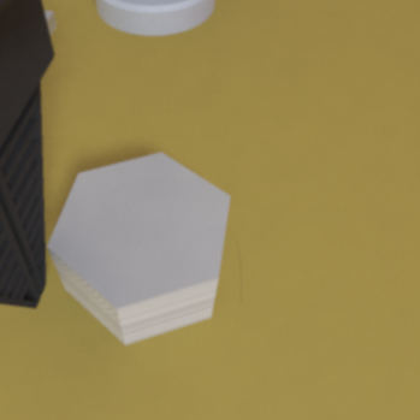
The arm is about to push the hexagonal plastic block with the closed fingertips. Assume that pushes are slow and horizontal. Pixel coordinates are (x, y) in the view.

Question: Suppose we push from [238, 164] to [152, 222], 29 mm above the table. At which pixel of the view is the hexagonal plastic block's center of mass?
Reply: [144, 244]

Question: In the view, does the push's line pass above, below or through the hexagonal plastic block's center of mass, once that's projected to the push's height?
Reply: Through it

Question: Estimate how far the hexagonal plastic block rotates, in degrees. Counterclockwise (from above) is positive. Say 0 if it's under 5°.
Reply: 0
